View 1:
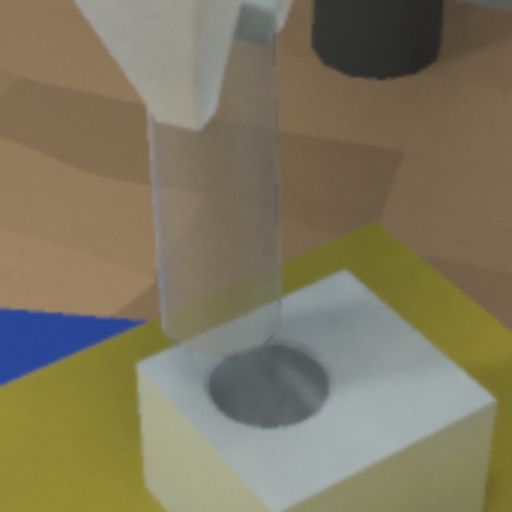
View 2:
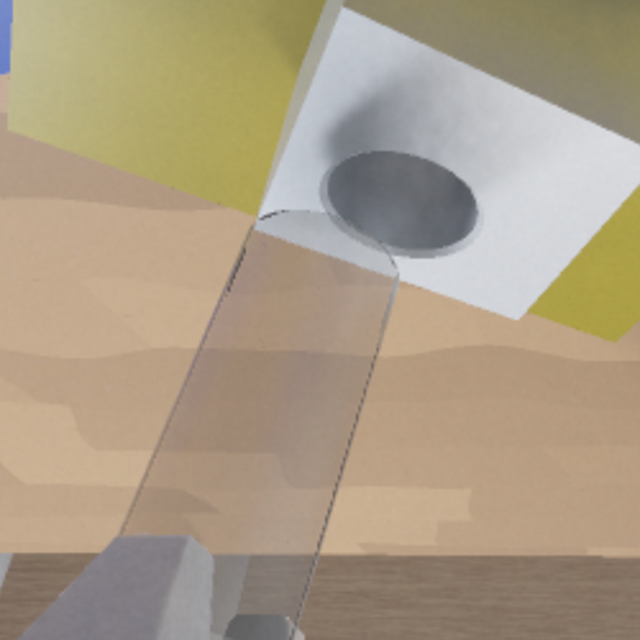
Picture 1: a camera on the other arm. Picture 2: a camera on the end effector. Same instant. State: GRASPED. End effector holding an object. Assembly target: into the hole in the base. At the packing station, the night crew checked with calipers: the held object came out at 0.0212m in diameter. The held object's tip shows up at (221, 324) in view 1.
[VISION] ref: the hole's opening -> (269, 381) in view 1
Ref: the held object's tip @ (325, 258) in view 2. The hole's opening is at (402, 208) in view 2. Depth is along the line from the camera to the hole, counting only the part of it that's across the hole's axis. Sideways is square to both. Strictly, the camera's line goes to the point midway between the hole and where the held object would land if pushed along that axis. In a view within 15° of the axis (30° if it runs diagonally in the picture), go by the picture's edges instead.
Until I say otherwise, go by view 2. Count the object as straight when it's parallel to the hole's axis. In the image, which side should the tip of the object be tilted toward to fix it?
Left
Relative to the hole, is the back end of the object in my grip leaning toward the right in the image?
No
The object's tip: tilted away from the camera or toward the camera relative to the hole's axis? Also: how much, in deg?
Away, 3.0 deg
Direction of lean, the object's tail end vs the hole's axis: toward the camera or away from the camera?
Toward
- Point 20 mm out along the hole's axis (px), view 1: (269, 297)
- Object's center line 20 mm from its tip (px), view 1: (217, 230)
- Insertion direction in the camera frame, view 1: [0.03, 0.78, 0.63]
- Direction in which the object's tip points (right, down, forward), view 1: [0.04, 0.83, 0.55]
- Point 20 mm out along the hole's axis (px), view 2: (381, 321)
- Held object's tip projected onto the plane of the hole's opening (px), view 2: (338, 205)
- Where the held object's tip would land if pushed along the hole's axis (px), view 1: (222, 365)
